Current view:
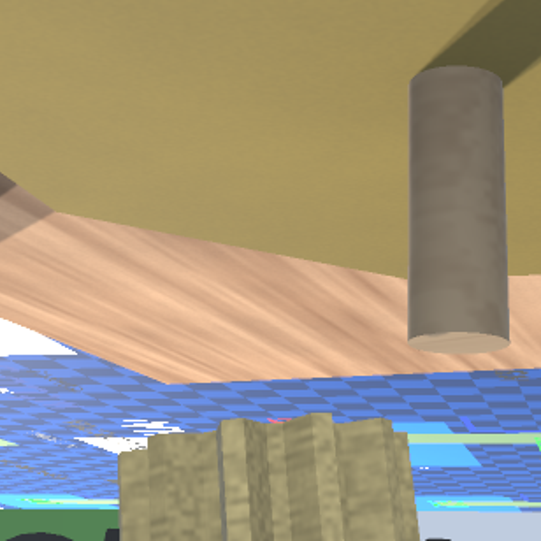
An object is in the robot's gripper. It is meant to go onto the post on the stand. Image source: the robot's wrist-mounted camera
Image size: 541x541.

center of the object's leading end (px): [263, 447]
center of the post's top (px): [458, 343]
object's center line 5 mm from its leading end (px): [267, 502]
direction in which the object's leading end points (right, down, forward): [-0.10, -0.90, 0.43]
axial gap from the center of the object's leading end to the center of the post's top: 10.0 mm
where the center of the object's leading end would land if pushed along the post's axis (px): [268, 341]
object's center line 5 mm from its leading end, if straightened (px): [261, 503]
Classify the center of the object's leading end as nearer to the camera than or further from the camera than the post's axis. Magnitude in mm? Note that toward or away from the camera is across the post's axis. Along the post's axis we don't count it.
further, 1.0 mm
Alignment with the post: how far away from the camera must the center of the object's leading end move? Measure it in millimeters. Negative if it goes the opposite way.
-1.0
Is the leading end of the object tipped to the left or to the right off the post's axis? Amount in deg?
left, 7°
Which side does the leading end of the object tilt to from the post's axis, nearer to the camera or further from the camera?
further
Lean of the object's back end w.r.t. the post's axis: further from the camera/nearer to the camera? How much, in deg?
nearer, 3°
